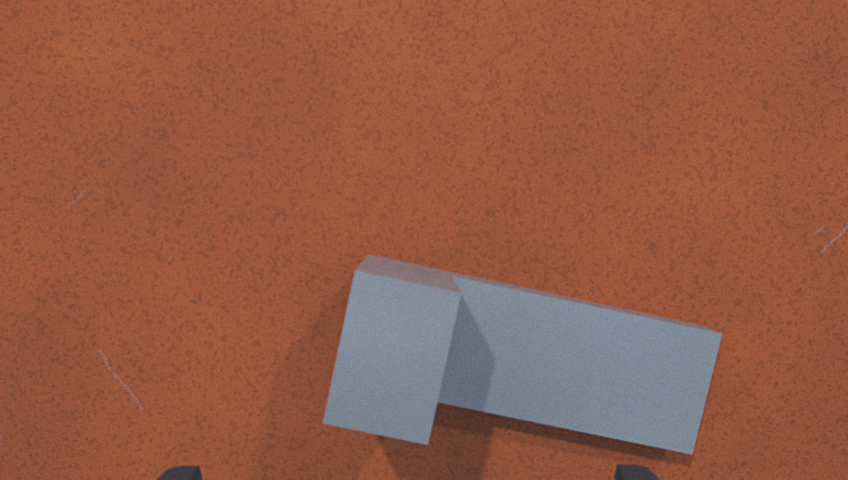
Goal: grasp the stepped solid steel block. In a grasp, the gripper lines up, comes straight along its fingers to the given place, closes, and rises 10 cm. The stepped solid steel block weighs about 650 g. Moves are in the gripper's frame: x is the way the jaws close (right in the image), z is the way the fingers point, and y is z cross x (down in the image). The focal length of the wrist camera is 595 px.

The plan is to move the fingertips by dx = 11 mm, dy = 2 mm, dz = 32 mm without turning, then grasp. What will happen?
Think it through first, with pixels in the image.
Open fingertips: (278, 382) and (617, 382)
Their height above the table: 24 mm
Way in: clear.
The fingers overlap it by 24 mm from their tips.
Width at the pads: 26 mm
Once gripped, the pads press on it about 5° from head-on.
Weight: about 650 g
Center of mass: (480, 348)
The pads can hold that.
Answer: It's held firmly, and lifts cleanly.
